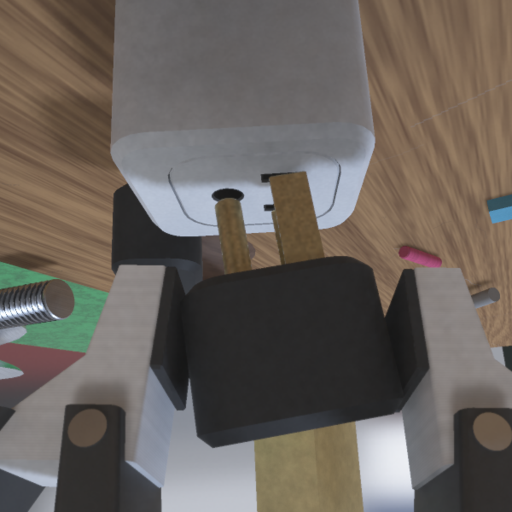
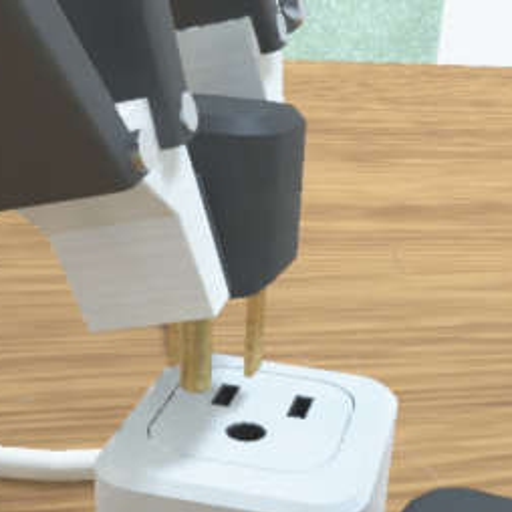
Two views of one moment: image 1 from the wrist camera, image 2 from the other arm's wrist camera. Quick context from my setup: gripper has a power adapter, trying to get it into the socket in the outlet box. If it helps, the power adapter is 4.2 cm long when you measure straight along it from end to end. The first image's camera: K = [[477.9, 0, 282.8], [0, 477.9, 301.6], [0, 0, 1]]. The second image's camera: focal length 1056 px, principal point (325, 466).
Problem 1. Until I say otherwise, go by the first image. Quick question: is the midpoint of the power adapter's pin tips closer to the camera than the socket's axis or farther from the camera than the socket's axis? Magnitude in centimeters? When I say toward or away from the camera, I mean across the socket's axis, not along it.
closer, 0.85 cm
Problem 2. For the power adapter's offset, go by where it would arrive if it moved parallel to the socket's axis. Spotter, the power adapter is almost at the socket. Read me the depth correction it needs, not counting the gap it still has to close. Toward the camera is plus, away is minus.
-8.5 mm
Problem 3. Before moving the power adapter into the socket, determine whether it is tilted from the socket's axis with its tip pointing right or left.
left
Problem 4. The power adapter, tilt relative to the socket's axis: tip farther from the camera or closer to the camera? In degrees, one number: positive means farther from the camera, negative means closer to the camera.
1
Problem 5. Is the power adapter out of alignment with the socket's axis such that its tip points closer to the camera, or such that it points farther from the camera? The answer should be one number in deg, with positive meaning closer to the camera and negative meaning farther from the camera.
-1
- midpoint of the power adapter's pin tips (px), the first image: (259, 197)
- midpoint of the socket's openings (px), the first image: (257, 194)
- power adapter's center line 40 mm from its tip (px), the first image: (300, 421)
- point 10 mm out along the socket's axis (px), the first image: (259, 240)
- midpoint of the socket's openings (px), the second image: (255, 414)
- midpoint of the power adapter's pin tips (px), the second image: (206, 377)
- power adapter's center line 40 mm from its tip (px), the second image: (215, 115)
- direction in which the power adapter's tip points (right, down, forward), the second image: [-0.08, 0.91, 0.40]
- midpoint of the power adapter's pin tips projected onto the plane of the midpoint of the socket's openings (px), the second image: (205, 404)
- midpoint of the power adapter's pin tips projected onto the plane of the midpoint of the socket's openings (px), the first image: (258, 172)
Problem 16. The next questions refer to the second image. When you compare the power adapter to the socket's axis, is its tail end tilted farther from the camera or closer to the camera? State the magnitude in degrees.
farther, 7°
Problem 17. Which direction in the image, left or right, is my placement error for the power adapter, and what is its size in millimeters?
Left, 8.0 mm
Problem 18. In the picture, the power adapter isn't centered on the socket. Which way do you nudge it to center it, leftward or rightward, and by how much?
Rightward, 8.0 mm
